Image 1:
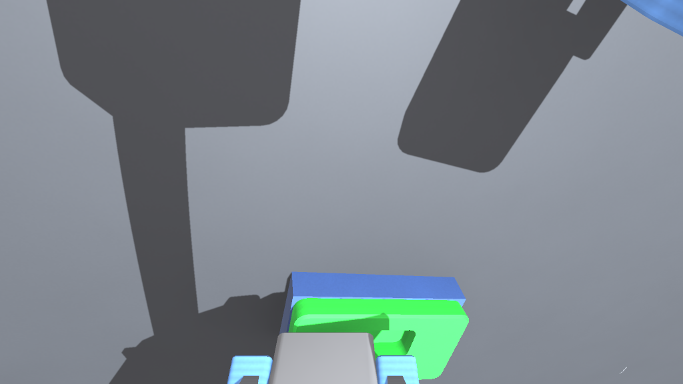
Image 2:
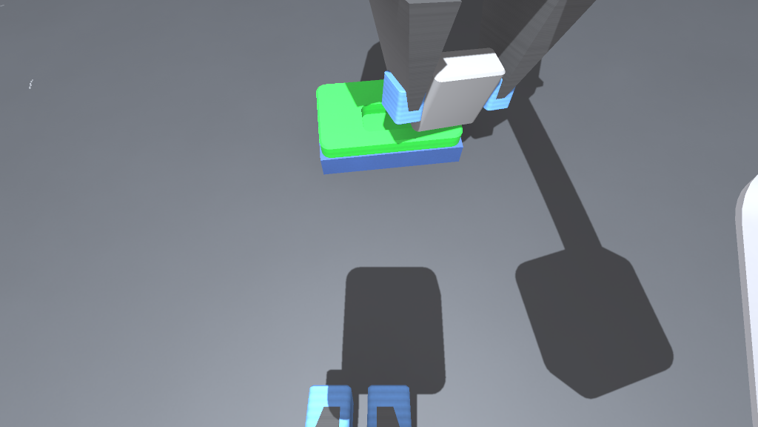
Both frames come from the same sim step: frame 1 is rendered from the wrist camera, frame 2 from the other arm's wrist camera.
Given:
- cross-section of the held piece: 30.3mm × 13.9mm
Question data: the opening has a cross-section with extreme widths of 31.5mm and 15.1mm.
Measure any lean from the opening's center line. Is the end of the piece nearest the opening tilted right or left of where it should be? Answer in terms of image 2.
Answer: left

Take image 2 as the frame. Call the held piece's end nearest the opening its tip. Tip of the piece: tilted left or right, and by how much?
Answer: Left by 10°

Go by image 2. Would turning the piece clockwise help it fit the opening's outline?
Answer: Yes.

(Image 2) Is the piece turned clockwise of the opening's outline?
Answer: No.

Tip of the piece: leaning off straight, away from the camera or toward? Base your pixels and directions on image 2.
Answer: Toward

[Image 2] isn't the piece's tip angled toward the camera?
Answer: yes
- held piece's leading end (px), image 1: (326, 345)
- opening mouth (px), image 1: (371, 344)
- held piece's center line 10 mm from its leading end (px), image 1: (324, 373)
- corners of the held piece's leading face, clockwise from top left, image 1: (280, 332), (370, 332), (369, 357), (283, 357)
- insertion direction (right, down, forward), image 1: [-0.18, -0.49, 0.85]
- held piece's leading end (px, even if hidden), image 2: (439, 116)
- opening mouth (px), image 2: (396, 115)
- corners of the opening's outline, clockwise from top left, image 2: (360, 105), (427, 99), (433, 125), (363, 132)
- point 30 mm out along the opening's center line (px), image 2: (400, 64)
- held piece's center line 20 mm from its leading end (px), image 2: (456, 82)
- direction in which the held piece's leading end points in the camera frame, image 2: [-0.19, 0.42, 0.89]
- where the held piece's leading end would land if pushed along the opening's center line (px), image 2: (437, 121)
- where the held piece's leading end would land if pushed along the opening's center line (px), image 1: (324, 334)
